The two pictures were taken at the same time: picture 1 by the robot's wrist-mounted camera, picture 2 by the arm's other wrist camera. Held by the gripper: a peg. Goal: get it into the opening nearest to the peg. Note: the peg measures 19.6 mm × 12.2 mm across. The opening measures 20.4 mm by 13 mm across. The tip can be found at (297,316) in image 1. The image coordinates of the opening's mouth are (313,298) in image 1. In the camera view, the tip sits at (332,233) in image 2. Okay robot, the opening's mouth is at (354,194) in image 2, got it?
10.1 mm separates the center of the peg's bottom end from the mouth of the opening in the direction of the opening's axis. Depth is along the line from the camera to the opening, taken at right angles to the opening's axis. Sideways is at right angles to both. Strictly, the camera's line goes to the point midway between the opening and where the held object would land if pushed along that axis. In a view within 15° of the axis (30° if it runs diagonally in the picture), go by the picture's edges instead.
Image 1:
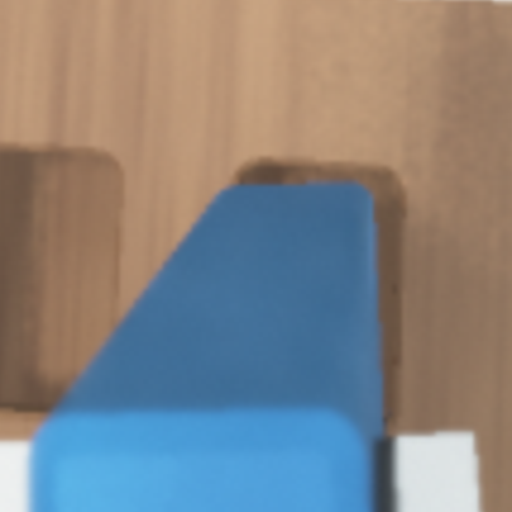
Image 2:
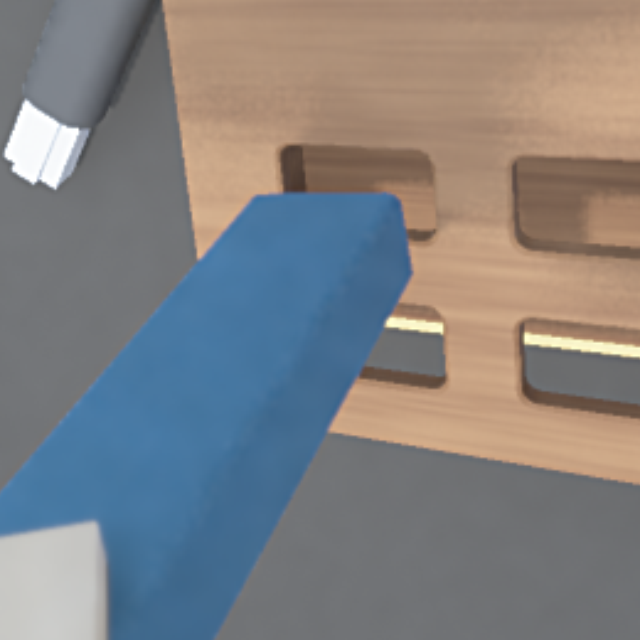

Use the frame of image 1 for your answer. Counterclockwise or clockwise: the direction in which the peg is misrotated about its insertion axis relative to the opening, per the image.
counterclockwise
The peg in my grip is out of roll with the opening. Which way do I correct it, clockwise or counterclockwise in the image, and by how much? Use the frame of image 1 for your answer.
Clockwise, by 5°.
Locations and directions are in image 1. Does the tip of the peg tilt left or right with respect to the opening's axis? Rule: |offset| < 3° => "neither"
neither
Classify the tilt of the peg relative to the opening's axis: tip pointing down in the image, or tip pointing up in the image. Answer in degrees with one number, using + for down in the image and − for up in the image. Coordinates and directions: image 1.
0
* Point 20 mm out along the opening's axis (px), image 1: (303,337)
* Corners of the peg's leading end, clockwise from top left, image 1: (228,200), (357,197), (368,434), (237,437)
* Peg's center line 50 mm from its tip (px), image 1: (264,452)
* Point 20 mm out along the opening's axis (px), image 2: (306,263)
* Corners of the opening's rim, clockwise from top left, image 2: (276,145), (430,153), (436,244), (286,231)
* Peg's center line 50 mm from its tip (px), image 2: (172,462)
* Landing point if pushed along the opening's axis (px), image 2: (355,199)
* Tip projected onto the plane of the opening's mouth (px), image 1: (302,297)
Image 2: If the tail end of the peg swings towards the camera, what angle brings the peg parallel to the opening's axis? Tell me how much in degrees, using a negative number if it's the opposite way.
0
